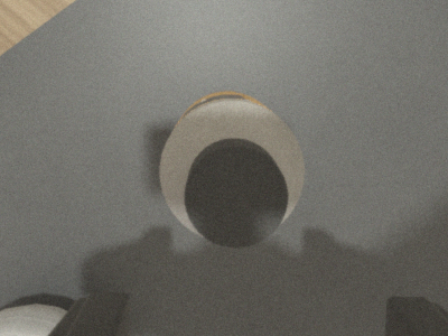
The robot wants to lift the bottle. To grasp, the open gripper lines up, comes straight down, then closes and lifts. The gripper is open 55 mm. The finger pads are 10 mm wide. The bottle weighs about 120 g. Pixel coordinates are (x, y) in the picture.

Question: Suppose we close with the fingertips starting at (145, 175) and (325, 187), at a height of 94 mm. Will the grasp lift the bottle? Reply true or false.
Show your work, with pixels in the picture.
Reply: Way in: clear.
The fingers overlap it by 19 mm from their tips.
Width at the pads: 27 mm
Once gripped, the pads press on it head-on.
Weight: about 120 g
Center of mass: (229, 157), 1 mm horizontally from the middle of where it's gripped
The pads can hold that.
Answer: true
